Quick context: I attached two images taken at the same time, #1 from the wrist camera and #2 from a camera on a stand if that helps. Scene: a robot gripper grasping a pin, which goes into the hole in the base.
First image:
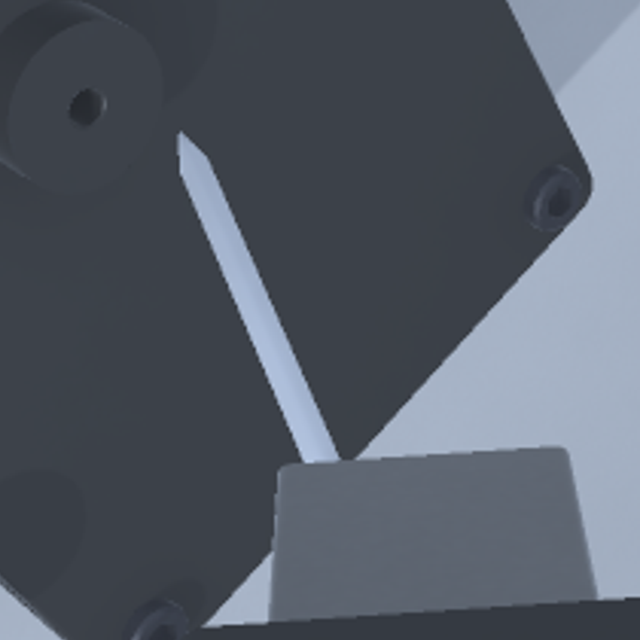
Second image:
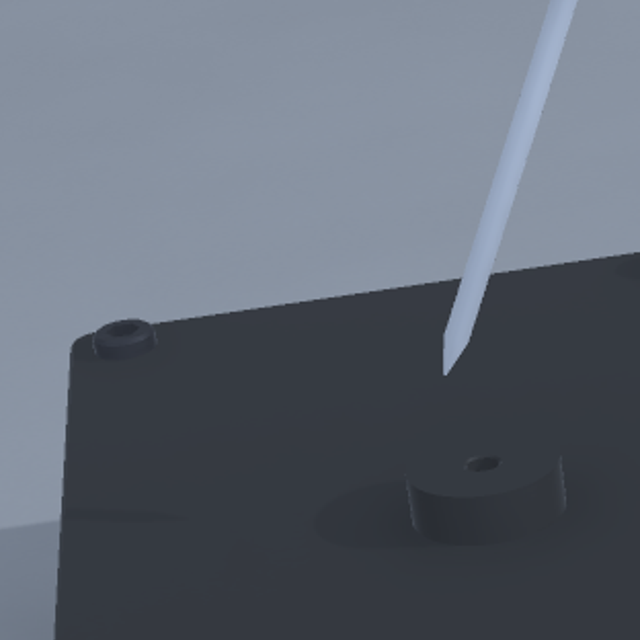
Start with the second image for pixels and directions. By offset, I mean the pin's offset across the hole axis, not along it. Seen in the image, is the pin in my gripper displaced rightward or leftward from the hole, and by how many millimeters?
Leftward, 2.1 mm

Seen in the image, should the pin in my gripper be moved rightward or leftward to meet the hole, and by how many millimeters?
Rightward, 2.1 mm

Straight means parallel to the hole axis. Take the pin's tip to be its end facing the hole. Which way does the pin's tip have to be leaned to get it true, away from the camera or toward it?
Away

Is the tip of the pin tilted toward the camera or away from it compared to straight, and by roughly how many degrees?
Toward the camera, 9°

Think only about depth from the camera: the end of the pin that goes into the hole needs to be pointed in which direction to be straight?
Away from the camera

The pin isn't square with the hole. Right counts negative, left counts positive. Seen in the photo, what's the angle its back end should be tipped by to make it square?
25°

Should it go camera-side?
Yes.

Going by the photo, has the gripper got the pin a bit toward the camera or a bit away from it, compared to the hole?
A bit away from the camera, 0.9 mm.
